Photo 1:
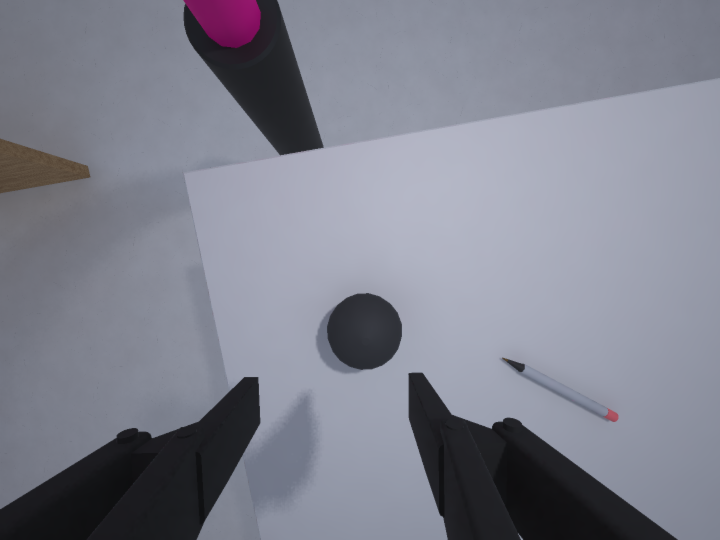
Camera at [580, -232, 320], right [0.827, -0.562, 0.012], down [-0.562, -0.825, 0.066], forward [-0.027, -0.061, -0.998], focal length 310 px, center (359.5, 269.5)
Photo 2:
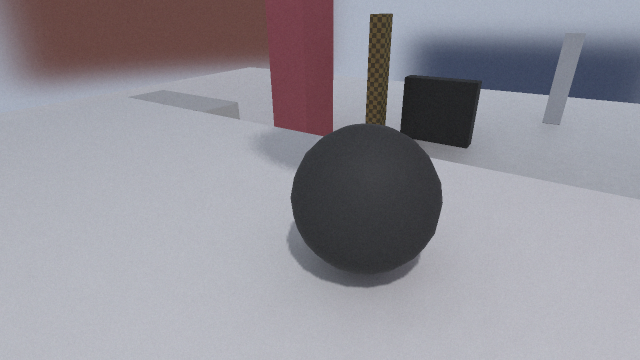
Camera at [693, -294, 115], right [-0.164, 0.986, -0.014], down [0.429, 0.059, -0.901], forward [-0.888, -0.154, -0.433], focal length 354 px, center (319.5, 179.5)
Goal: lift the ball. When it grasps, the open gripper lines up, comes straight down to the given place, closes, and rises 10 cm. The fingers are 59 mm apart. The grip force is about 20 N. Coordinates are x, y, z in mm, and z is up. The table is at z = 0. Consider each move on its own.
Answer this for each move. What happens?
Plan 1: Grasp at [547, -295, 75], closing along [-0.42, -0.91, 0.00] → The fingers miss it, and close on air.
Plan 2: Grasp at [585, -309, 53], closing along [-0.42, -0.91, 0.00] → The fingers miss it, and close on air.
